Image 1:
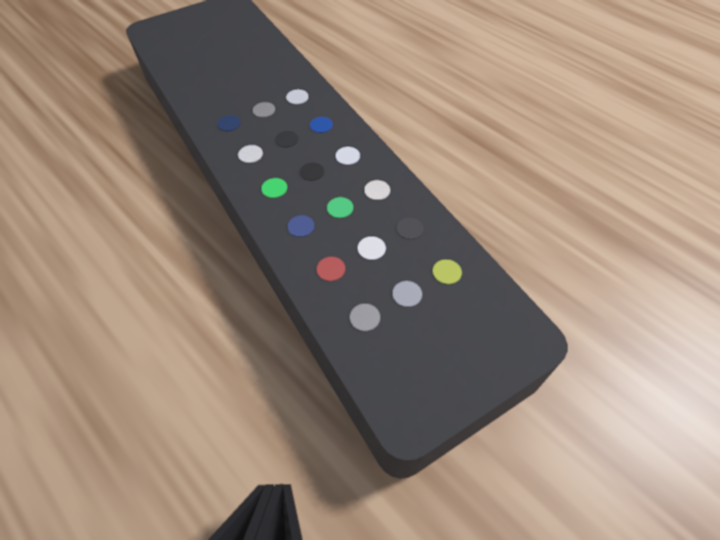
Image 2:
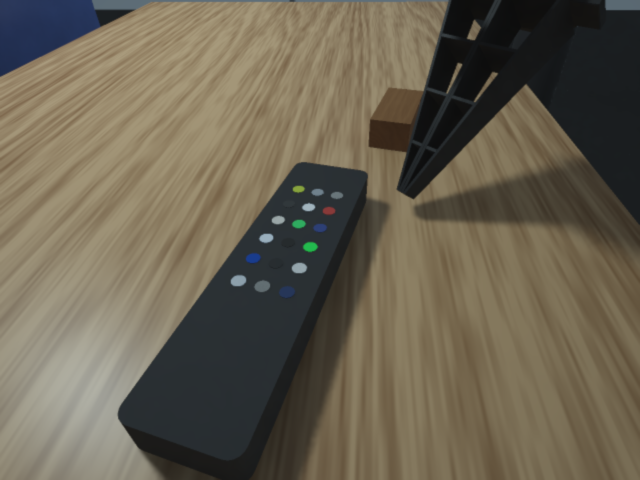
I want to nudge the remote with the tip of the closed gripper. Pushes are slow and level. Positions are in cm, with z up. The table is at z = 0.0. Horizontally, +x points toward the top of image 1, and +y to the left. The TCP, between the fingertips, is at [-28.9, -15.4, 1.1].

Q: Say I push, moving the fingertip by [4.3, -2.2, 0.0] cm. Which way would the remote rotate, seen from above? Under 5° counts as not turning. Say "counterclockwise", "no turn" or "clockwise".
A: counterclockwise
